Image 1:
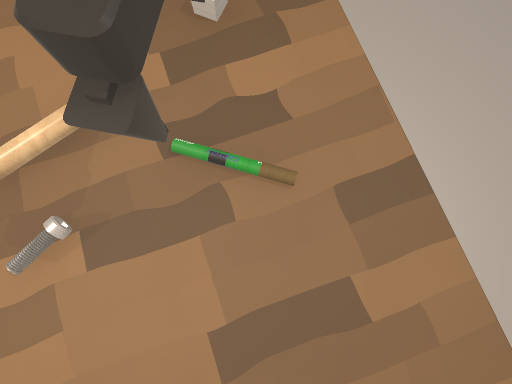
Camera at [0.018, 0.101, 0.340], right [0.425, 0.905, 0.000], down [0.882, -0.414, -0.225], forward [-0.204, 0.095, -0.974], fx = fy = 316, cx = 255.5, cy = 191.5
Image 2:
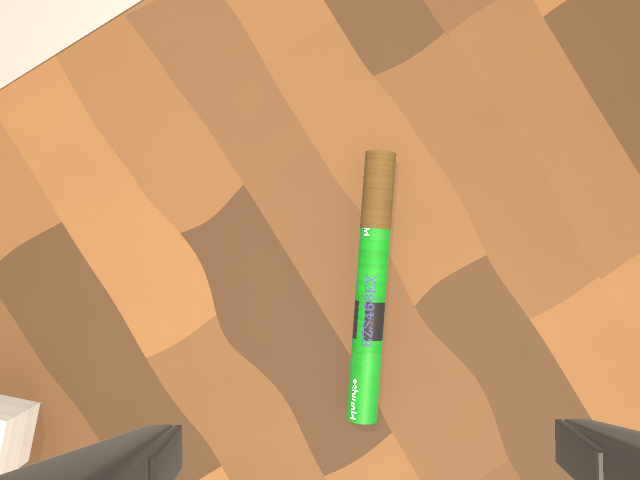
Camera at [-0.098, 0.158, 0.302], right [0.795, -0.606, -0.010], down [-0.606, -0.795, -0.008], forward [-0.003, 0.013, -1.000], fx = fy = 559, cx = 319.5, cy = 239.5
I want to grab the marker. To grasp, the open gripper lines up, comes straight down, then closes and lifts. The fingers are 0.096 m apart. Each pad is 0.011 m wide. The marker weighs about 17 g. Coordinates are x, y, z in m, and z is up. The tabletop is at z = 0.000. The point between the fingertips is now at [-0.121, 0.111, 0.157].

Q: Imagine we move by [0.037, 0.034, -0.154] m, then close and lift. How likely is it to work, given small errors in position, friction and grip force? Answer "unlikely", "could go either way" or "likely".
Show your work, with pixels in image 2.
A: Open fingertips: [272, 250] and [452, 246]
Their height above the table: 0.003 m
Way in: clear.
The fingers overlap it by 0.013 m from their tips.
Width at the pads: 0.015 m
Once gripped, the pads press on it head-on.
Weight: about 17 g
Center of mass: [371, 285], 0.019 m horizontally from the middle of where it's gripped
The pads can hold that.
Answer: likely

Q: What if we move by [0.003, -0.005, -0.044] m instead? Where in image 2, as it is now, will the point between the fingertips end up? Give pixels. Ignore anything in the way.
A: [375, 403]

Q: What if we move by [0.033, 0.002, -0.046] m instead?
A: [432, 332]
